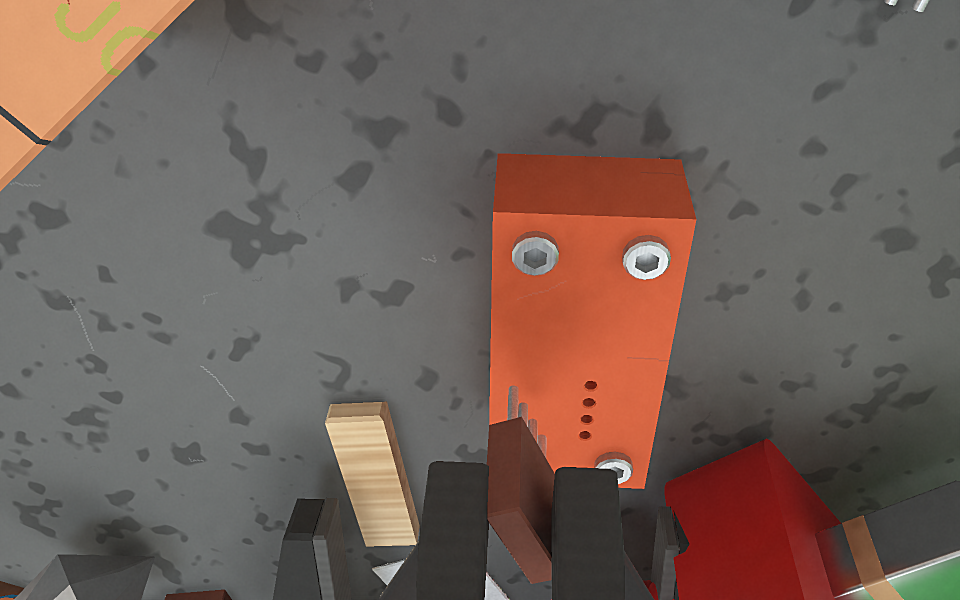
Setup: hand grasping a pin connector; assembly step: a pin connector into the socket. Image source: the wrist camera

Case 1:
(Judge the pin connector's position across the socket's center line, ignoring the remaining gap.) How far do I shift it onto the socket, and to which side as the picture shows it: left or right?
8.6 mm to the right

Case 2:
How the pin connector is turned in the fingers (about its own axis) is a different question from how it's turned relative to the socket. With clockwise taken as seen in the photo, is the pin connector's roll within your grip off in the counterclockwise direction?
Yes

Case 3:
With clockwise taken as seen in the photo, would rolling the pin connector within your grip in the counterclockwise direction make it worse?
Yes

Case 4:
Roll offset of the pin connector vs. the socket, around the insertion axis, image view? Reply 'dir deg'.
ccw 24

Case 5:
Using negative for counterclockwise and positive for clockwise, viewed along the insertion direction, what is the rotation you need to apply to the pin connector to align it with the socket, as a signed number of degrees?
+24°

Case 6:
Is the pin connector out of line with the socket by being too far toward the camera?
Yes

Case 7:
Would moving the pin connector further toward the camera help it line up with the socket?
No

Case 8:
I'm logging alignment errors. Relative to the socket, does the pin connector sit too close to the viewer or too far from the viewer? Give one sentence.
It sits too close to the viewer.
